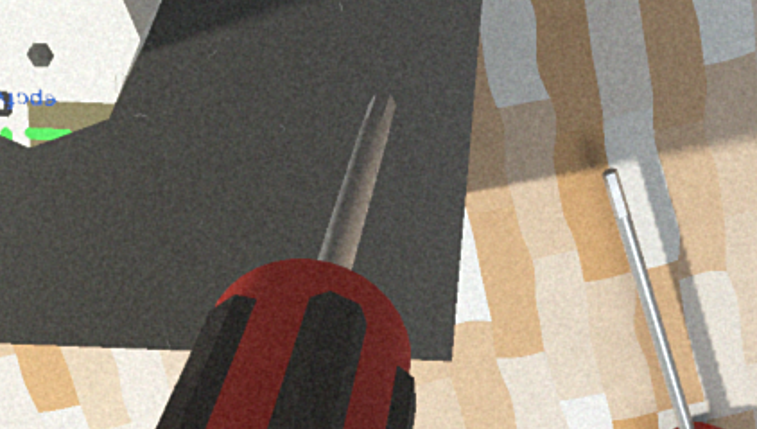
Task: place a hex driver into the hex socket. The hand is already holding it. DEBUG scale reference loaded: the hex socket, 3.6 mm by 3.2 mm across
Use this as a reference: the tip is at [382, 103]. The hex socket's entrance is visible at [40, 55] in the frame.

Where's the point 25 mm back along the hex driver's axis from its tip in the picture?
[362, 172]
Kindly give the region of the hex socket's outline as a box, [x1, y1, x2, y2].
[26, 42, 53, 67]
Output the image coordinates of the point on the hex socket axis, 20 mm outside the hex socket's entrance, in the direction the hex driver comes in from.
[7, 102]
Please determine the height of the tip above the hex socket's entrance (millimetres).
10.0
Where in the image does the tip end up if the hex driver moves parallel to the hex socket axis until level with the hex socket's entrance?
[381, 80]
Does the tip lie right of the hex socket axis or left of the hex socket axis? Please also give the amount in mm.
42.2 mm right
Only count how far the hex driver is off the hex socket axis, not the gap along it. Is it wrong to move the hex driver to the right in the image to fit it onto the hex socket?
Yes
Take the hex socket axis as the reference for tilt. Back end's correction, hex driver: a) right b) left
a
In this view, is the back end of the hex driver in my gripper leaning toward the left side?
Yes
